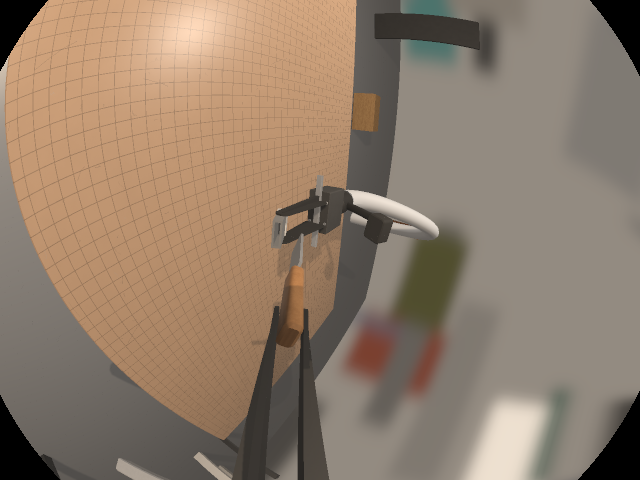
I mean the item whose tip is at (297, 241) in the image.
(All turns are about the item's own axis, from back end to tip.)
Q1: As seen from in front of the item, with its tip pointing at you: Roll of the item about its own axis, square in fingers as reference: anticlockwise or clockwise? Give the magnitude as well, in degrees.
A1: anticlockwise, 19 degrees
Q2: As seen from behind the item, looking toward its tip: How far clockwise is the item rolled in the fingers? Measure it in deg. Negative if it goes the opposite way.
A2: 19
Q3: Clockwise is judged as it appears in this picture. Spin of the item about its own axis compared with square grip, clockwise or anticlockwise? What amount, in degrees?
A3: clockwise, 19 degrees
